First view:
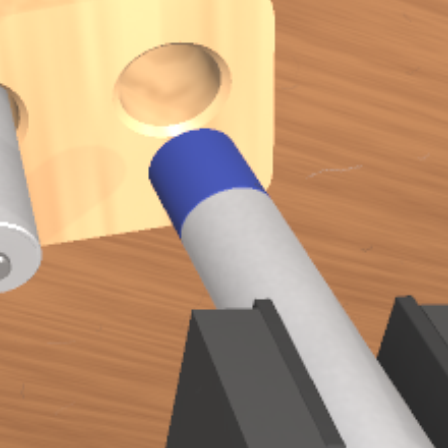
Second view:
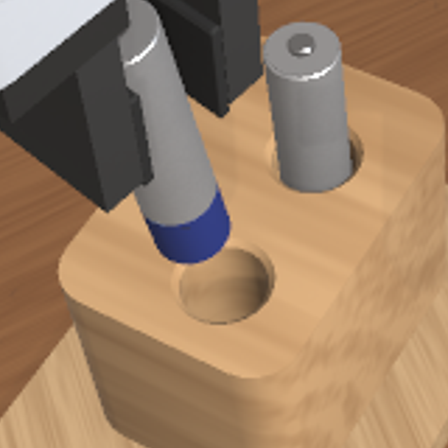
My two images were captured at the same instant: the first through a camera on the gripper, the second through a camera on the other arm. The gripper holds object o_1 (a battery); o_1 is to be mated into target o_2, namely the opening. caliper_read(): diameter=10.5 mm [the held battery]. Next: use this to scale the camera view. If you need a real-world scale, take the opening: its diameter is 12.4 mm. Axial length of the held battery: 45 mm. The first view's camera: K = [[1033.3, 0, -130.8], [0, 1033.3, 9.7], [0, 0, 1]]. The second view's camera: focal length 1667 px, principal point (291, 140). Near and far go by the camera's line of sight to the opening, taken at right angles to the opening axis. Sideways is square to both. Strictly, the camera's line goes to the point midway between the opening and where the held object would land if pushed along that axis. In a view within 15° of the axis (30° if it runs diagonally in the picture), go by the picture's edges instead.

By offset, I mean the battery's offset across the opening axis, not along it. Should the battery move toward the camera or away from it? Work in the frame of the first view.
toward

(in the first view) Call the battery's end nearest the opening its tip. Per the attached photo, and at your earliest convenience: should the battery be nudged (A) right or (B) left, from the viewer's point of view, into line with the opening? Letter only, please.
A

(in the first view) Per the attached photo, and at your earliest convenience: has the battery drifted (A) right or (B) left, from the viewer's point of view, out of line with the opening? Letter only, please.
B

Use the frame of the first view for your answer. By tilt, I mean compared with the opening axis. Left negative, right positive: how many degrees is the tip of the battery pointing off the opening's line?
-6°

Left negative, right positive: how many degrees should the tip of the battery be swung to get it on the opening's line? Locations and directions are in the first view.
6°
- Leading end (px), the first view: (191, 161)
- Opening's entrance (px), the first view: (171, 91)
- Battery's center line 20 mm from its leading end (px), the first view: (268, 292)
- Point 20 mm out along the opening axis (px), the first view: (222, 206)
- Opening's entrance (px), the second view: (223, 280)
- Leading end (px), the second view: (192, 231)
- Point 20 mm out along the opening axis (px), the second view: (205, 191)
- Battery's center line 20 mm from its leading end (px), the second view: (160, 148)
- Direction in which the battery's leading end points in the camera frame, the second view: [0.15, 0.56, 0.81]
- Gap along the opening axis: 9 mm
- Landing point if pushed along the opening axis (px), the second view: (200, 268)
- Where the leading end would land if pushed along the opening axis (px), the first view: (171, 115)

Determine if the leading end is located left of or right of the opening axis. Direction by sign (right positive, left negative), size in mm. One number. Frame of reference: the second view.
-3

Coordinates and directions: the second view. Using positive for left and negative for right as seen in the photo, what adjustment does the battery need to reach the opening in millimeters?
-3 mm
